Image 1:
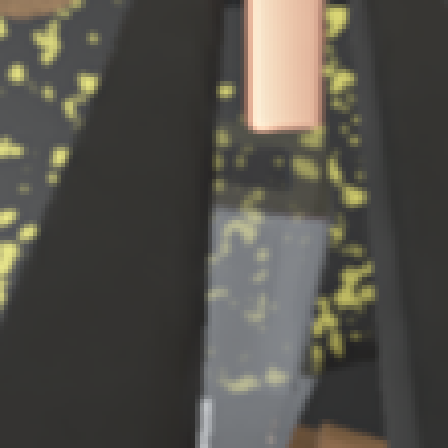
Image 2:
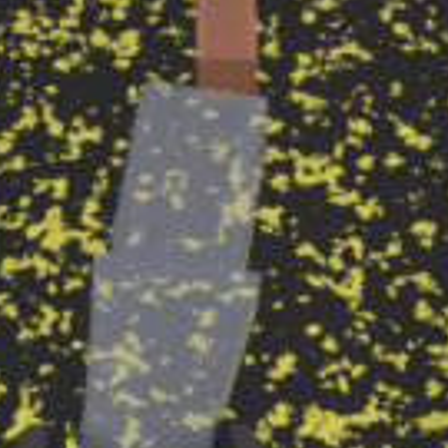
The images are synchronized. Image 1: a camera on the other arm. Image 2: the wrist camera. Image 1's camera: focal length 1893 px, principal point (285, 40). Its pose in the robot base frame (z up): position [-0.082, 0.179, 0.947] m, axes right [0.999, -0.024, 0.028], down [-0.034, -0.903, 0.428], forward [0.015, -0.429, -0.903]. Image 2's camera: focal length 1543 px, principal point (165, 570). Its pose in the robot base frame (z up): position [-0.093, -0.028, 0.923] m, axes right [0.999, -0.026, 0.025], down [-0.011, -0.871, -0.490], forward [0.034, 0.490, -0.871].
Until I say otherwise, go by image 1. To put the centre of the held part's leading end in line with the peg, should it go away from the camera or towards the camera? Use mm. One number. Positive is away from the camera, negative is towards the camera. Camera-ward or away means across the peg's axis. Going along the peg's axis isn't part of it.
-0.8

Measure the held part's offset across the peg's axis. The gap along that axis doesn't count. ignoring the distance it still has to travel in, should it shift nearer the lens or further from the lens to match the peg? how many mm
nearer the lens, 0.8 mm

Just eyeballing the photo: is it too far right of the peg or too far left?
It's too far left.

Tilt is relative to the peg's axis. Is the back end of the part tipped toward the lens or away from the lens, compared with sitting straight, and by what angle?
Away from the lens, 1.6°

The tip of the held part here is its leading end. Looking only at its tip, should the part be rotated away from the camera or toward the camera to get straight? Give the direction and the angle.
Away from the camera, 1.6°

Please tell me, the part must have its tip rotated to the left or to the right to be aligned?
To the left.

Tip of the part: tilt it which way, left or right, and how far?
8.8° to the left
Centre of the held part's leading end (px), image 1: (255, 165)
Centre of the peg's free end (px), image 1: (285, 109)
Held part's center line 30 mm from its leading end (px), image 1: (209, 418)
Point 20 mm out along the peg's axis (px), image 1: (285, 295)
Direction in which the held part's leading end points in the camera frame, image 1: [0.15, -0.85, -0.51]
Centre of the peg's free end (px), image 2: (227, 80)
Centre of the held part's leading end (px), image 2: (203, 130)
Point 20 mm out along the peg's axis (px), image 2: (230, 226)
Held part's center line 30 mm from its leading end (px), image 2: (161, 363)
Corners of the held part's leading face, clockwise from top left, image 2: (142, 78), (270, 95), (260, 178), (141, 161)
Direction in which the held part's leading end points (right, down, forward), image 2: [0.15, -0.90, 0.40]
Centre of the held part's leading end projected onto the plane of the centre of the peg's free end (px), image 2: (202, 85)
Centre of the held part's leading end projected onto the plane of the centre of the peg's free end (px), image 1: (254, 104)

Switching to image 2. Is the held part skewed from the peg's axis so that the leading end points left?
No

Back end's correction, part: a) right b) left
a
